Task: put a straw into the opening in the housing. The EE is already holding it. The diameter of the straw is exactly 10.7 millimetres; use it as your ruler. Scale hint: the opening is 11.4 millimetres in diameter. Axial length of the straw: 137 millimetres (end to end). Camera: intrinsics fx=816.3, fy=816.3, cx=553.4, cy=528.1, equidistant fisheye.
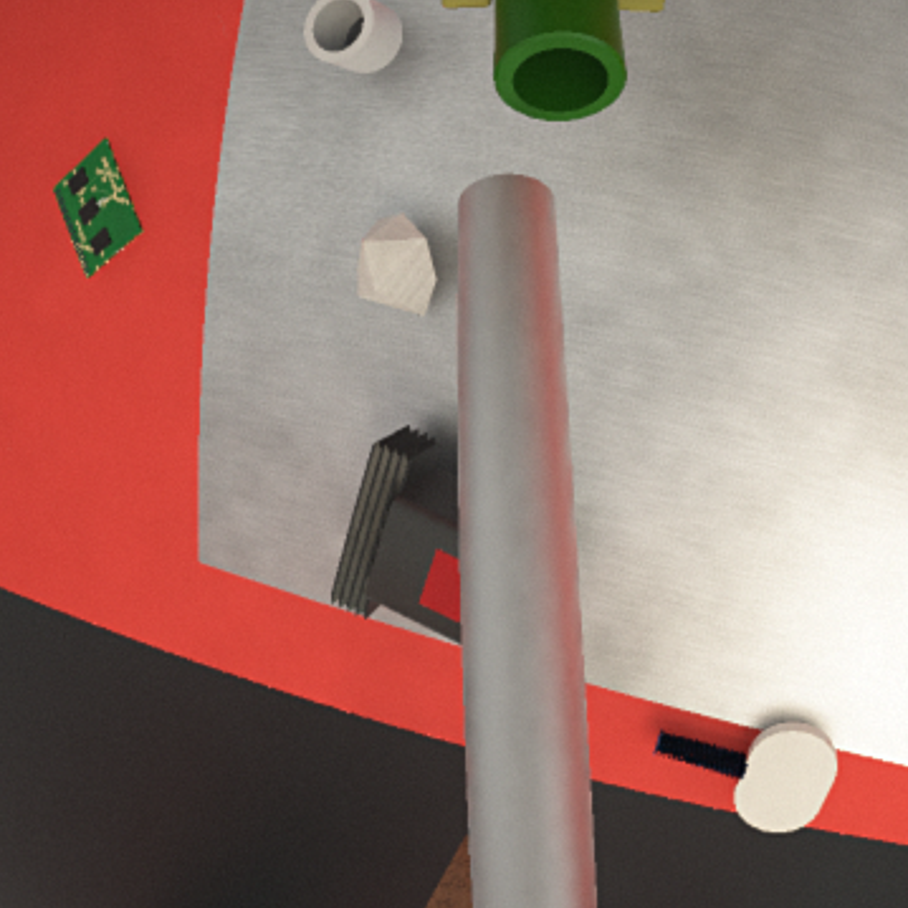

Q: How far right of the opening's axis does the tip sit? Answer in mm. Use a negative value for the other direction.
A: -7
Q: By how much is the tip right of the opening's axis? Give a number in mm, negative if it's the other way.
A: -7
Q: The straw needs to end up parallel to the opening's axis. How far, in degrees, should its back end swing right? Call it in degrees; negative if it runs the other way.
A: -1
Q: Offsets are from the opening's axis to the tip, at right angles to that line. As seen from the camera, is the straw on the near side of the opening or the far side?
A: far
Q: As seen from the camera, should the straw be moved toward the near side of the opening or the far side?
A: near
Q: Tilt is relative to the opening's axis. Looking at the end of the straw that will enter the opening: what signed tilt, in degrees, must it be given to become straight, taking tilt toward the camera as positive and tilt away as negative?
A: 3°
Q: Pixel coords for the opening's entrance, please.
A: [560, 81]
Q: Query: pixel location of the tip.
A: [506, 204]
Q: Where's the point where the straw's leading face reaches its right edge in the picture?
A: [555, 202]
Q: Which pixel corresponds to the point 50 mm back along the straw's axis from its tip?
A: [523, 669]
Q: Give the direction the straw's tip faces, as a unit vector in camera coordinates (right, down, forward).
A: [-0.05, -0.96, 0.28]
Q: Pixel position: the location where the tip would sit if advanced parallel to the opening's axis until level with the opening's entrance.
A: [505, 95]
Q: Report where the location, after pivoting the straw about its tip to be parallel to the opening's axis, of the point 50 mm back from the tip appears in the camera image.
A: [515, 671]
